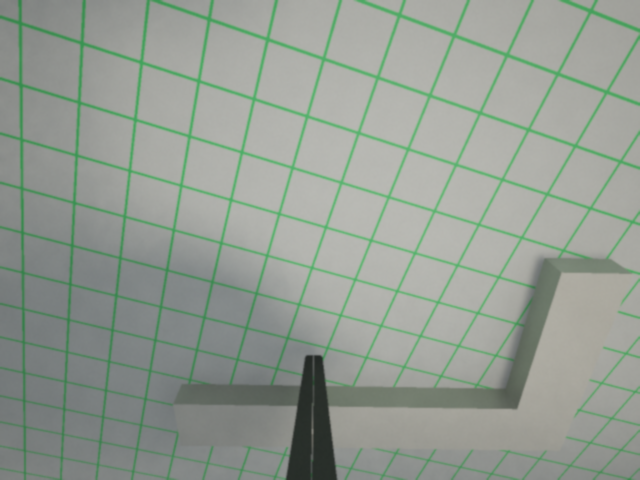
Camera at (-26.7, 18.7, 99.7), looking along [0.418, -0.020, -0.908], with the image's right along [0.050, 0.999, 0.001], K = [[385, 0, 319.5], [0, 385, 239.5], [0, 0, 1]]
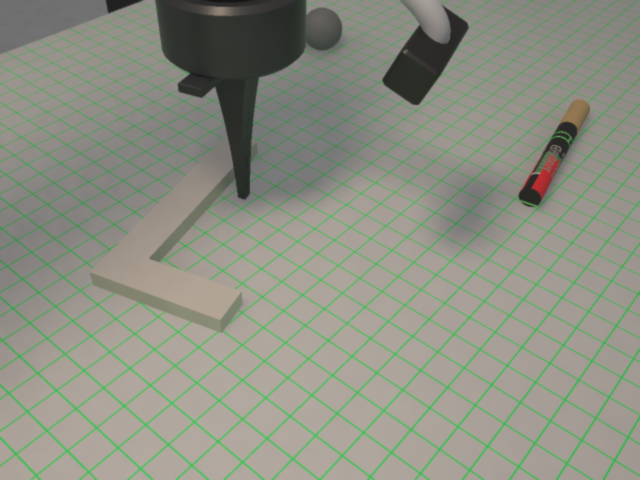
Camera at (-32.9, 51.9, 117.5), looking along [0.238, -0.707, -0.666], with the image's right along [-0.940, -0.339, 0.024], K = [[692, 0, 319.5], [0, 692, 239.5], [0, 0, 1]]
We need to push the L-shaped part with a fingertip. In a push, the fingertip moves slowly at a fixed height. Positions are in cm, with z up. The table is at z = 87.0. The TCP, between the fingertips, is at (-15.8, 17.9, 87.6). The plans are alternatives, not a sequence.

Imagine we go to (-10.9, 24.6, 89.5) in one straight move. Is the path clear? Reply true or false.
true

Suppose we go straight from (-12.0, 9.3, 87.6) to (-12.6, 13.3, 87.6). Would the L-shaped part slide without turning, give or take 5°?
Yes.

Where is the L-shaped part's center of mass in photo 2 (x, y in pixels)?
(183, 228)
